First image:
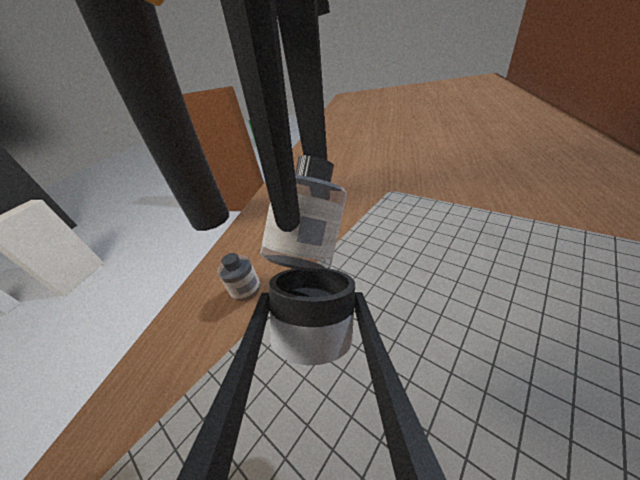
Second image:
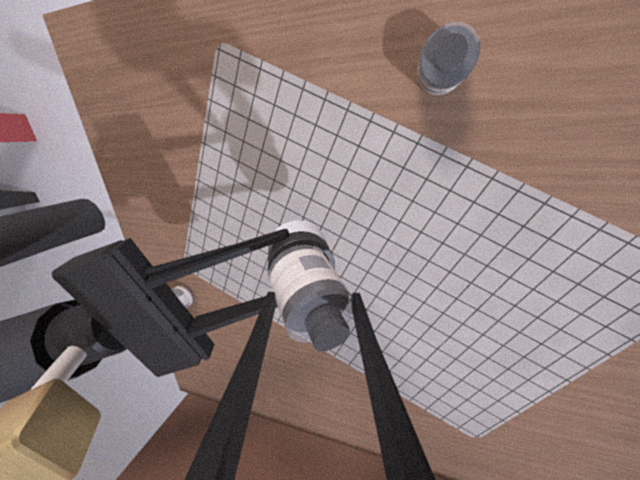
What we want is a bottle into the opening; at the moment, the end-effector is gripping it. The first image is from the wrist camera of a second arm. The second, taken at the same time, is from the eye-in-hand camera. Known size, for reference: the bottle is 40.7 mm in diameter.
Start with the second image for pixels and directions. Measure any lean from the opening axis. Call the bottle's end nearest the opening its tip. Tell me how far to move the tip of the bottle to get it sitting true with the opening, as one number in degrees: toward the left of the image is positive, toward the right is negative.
-11°

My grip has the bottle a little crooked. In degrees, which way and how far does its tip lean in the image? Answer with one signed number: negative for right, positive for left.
11°

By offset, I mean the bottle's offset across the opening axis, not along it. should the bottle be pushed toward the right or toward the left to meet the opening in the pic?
toward the right

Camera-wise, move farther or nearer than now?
Farther

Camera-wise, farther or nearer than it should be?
Nearer

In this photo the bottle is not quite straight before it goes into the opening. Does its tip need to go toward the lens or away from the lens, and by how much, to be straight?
Away from the lens, 9°
